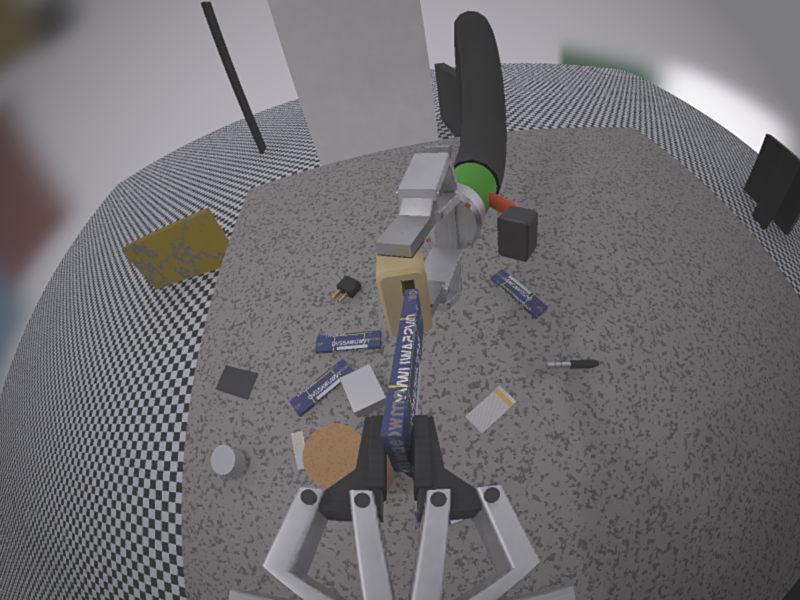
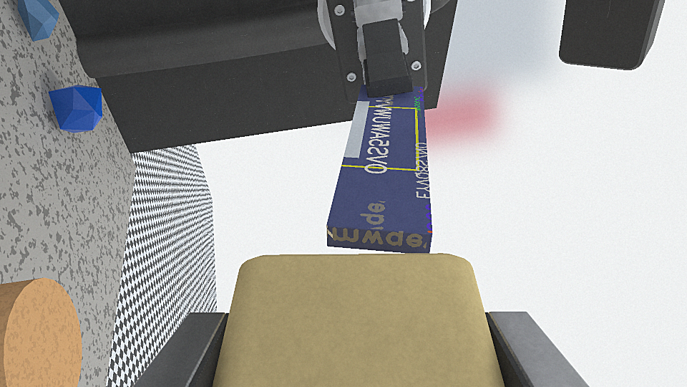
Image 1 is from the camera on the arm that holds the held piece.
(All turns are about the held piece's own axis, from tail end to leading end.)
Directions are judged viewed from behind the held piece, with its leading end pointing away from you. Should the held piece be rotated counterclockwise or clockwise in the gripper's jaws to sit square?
Clockwise
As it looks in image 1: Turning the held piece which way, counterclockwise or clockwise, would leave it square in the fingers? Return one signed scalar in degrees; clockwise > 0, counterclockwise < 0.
9
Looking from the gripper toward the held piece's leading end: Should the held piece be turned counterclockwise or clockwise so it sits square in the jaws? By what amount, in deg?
Clockwise, 9°
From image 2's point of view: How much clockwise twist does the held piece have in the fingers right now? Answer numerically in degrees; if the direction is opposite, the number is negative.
9
